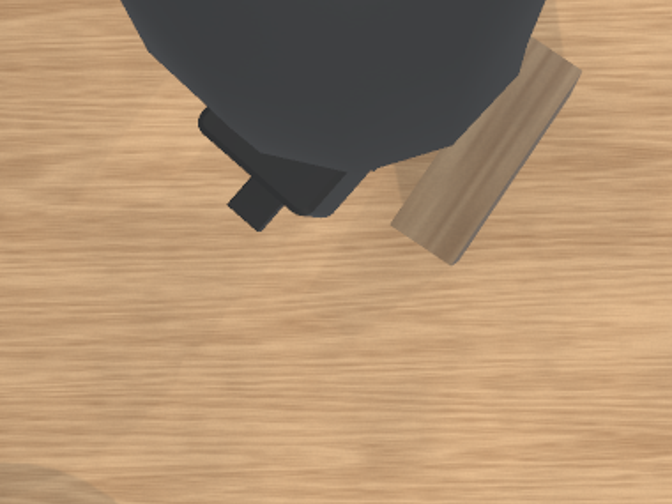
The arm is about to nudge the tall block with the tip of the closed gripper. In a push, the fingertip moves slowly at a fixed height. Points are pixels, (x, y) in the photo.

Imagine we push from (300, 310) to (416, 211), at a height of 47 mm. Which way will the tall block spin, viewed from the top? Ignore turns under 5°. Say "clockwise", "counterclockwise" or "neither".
neither
